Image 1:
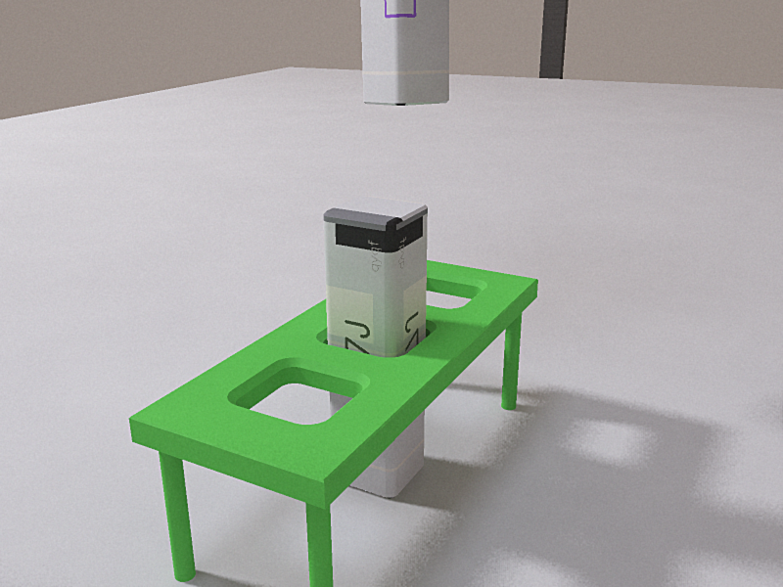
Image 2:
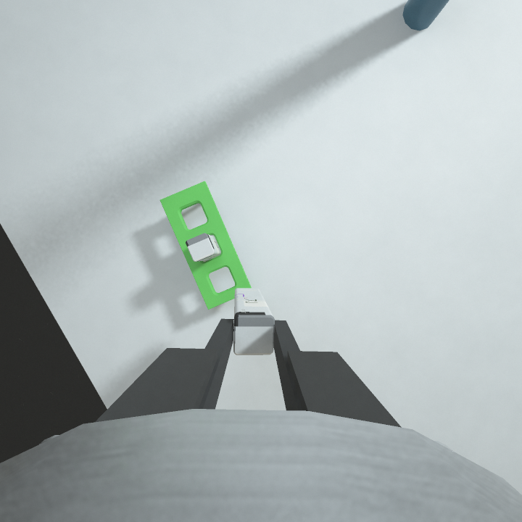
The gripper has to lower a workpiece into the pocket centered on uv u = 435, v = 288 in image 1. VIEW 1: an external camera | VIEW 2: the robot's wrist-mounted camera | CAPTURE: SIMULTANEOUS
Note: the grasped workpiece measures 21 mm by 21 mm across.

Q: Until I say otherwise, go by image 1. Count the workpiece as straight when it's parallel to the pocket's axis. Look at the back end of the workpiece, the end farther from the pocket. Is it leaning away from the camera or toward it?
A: Away
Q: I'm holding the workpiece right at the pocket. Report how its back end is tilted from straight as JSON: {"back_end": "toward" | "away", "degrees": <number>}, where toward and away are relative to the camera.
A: {"back_end": "away", "degrees": 4.9}
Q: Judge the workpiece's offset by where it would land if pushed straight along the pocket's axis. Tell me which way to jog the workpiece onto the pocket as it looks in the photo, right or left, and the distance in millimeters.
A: Right, 10.0 millimeters
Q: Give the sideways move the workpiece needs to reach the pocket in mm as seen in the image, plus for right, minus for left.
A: +10.0 mm
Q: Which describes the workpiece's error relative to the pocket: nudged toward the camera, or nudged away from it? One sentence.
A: It's nudged away from the camera.
